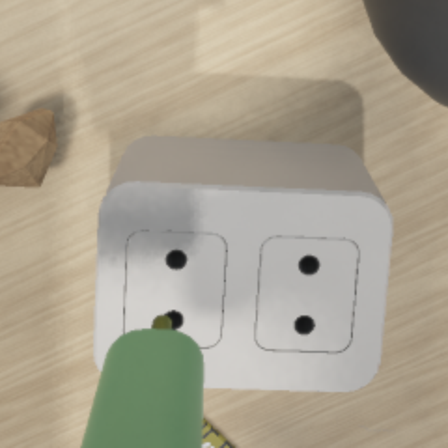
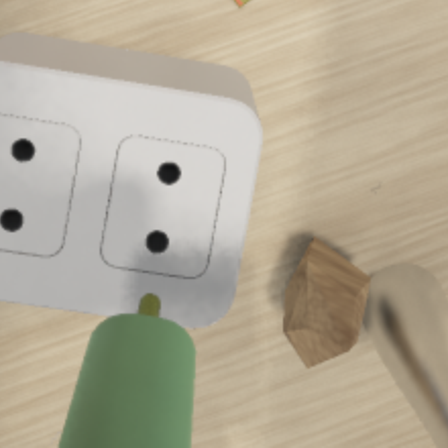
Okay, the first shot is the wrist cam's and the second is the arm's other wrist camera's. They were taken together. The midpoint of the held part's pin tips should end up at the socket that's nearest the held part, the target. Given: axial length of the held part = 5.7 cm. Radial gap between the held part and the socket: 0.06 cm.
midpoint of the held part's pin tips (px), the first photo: (159, 364)
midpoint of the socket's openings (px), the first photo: (174, 290)
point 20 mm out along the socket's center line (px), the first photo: (167, 341)
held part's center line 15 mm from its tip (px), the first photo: (152, 420)
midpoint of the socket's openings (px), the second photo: (163, 207)
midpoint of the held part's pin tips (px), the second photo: (143, 344)
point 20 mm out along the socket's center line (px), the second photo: (157, 249)
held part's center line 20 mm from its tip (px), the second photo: (127, 434)
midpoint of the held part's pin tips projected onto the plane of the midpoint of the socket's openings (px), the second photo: (157, 241)
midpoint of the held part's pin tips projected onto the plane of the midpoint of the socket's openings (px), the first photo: (175, 259)
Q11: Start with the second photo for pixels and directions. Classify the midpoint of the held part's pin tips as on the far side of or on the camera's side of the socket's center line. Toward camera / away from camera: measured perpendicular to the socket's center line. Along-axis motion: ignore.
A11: far side
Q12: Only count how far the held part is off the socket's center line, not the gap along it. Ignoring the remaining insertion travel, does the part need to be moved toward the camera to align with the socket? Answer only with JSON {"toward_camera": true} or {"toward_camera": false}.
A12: {"toward_camera": true}
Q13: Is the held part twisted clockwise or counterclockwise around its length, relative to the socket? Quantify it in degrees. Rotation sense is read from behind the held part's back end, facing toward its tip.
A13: 0 degrees
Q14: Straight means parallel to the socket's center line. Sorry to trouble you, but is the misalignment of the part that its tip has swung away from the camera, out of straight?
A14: No
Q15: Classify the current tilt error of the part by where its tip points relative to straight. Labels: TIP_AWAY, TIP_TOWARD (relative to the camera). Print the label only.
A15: TIP_TOWARD
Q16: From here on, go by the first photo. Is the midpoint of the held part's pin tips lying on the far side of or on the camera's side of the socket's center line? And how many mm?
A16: camera's side, 9.4 mm
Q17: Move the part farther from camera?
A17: Yes
